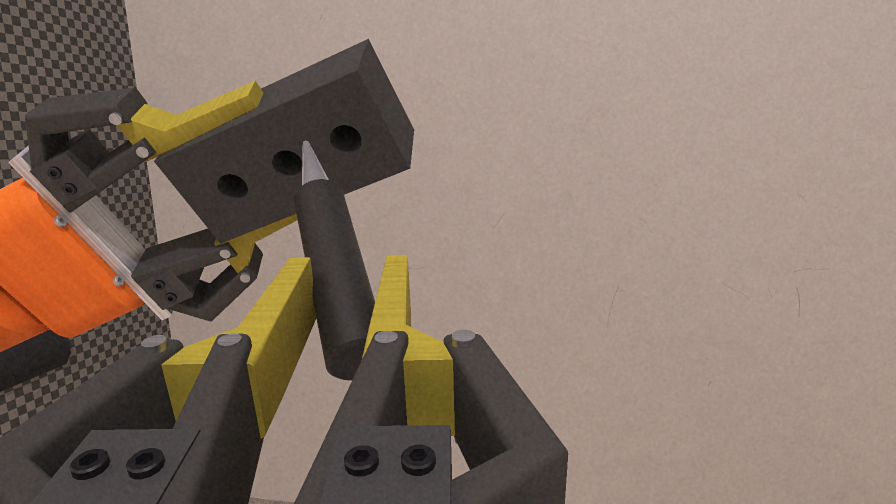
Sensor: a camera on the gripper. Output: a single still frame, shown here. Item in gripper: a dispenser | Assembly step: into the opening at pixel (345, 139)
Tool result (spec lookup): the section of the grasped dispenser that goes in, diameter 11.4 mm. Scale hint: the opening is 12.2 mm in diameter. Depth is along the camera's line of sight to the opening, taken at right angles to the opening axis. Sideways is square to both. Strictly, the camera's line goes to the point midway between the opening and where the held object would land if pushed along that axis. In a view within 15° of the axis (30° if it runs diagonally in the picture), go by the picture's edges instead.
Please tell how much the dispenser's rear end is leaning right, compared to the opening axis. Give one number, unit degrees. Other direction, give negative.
18.8
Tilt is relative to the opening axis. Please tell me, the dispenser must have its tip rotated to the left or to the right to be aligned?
To the right.
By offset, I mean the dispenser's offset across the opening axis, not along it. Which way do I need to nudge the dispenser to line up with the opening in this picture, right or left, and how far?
Right, 13.2 mm
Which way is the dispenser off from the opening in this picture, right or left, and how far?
Left, 13.2 mm
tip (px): (305, 143)
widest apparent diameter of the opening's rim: 32 px
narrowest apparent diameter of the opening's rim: 28 px
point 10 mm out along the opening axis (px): (342, 151)
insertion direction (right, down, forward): [0.01, -0.59, 0.81]
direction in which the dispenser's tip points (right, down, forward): [-0.29, -0.66, 0.69]
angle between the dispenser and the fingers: 27.0 degrees
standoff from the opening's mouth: 6.7 mm
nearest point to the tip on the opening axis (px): (343, 147)
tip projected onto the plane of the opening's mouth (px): (309, 135)
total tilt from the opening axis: 18.8 degrees
